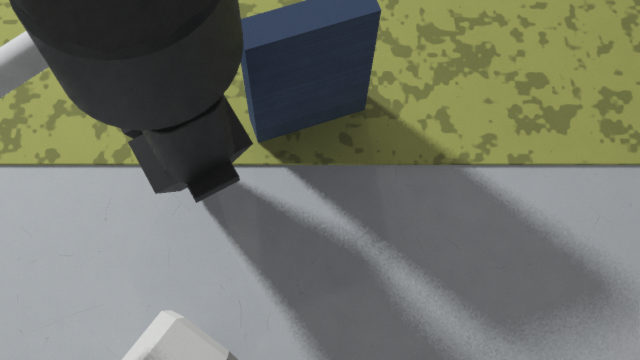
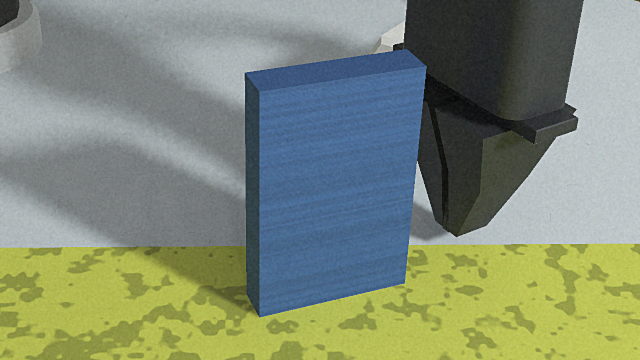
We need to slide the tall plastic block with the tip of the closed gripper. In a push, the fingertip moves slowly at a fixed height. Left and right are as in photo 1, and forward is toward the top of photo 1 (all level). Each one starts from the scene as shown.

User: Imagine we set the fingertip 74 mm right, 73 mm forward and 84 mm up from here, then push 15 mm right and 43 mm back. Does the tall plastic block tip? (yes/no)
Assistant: yes

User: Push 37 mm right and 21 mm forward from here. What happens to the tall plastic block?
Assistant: It slides along with almost no turn.

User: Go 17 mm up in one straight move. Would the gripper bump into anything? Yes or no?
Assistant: No

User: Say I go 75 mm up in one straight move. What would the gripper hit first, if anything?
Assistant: Nothing

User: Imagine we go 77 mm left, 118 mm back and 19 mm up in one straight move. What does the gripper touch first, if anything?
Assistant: Nothing
